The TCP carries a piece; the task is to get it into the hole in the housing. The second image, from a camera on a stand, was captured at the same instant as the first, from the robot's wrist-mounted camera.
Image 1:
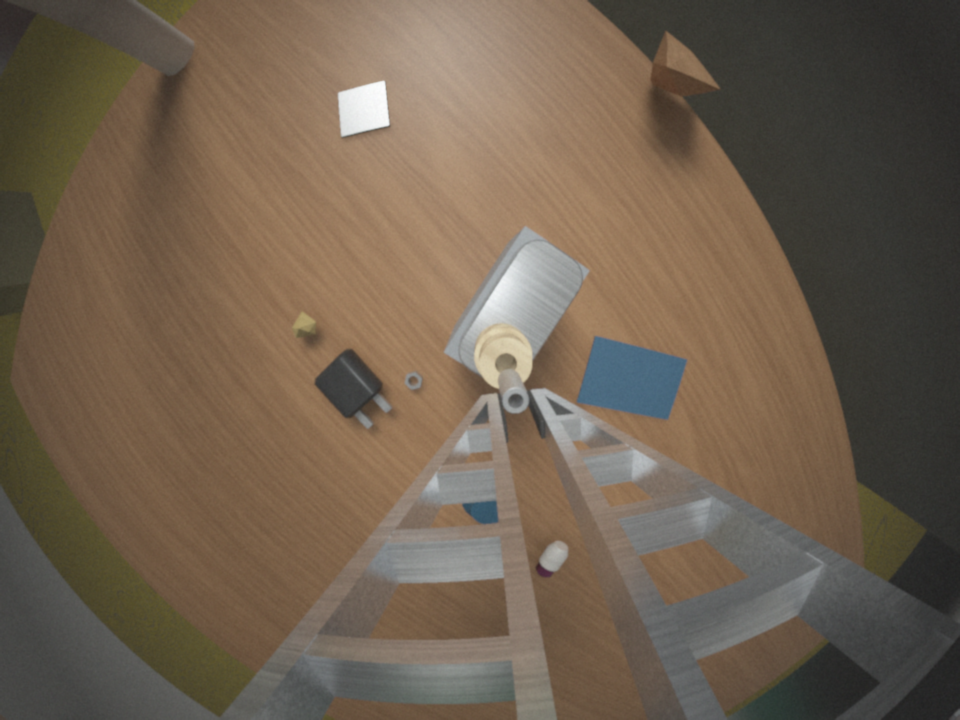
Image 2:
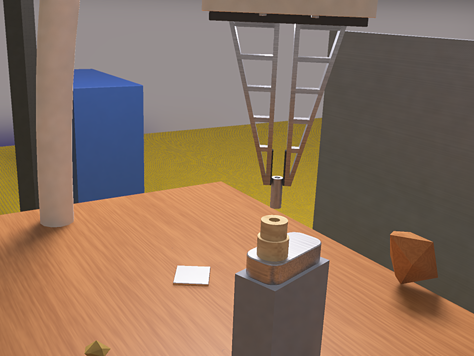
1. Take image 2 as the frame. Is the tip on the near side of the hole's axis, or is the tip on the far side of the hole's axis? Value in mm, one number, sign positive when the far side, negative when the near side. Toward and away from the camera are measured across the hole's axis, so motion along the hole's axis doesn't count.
-3.4
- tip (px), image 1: (509, 380)
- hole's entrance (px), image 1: (506, 363)
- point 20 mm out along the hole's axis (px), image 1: (510, 377)
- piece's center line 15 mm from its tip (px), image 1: (513, 392)
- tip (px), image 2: (275, 207)
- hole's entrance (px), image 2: (274, 219)
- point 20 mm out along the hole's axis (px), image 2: (276, 195)
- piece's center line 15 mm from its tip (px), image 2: (276, 188)
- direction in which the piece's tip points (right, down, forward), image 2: [-0.04, 0.96, 0.29]
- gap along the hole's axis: 11.7 mm
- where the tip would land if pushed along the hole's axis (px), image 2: (274, 221)
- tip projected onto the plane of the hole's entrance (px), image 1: (506, 372)
